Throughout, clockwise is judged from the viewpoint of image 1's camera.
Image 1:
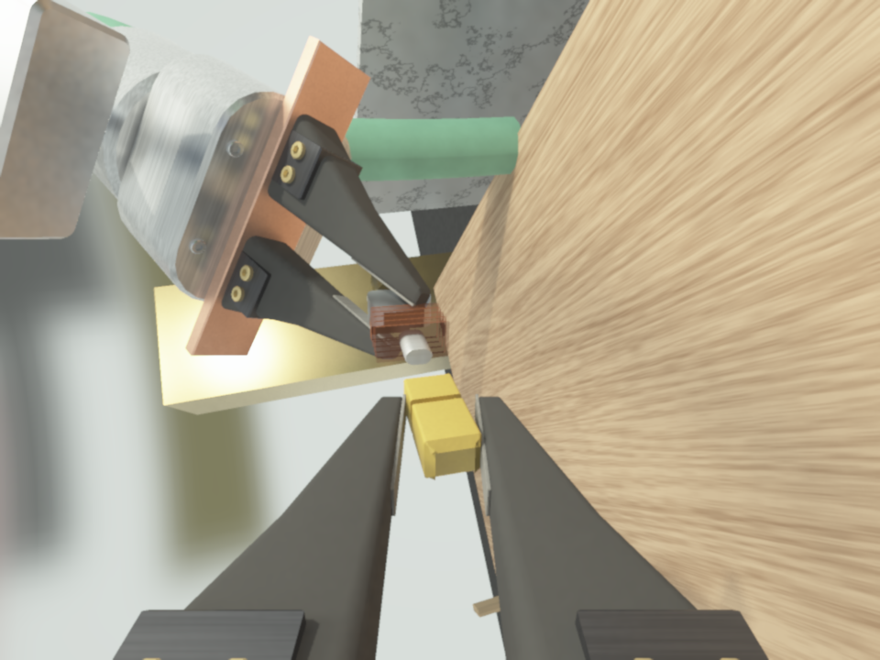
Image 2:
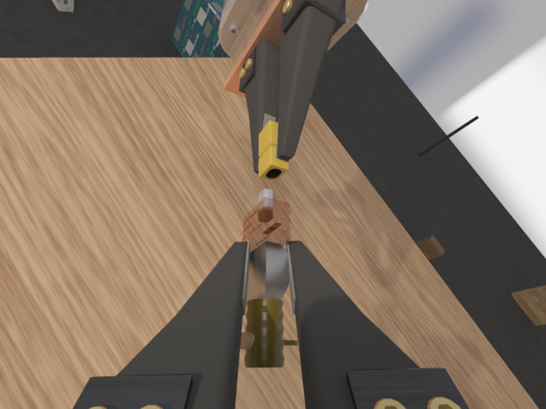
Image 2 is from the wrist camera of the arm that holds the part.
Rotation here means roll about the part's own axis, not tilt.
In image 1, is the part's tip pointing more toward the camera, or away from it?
toward
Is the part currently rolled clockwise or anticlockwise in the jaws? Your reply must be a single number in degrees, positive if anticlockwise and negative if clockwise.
28
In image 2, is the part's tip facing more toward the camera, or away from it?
away
